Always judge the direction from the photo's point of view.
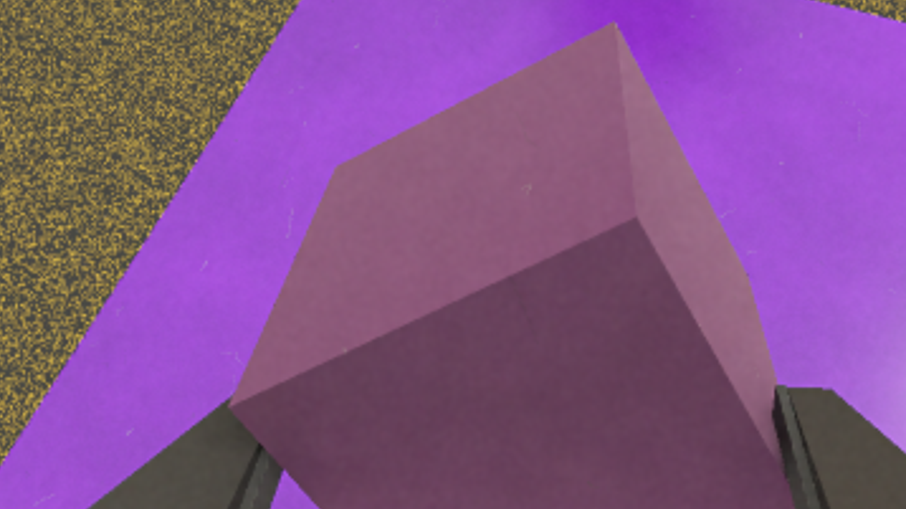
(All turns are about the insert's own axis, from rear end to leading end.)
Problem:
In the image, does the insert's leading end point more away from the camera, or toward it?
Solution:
away

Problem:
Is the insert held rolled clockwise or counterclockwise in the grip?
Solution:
counterclockwise
